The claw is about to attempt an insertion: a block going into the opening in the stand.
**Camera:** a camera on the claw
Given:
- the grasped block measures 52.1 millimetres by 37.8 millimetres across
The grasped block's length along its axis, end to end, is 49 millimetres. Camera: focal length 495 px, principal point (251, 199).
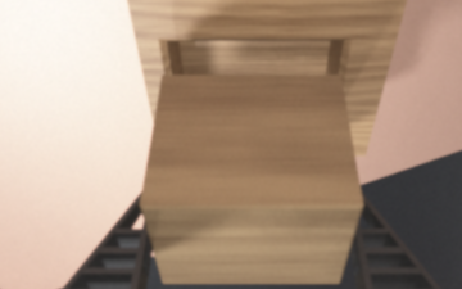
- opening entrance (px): (254, 95)
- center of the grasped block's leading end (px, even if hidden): (251, 121)
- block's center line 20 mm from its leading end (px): (251, 168)
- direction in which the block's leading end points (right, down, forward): [0.00, -0.79, 0.61]
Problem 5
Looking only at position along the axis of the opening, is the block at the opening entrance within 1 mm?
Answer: no
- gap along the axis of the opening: 12.2 mm
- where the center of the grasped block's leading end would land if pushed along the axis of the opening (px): (251, 96)
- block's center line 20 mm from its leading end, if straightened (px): (251, 168)
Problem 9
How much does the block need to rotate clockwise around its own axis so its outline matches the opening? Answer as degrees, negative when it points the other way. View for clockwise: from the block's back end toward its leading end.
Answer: 0.0
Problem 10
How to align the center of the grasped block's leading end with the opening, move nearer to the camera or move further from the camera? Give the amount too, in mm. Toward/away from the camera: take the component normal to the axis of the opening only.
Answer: 0.4 mm nearer
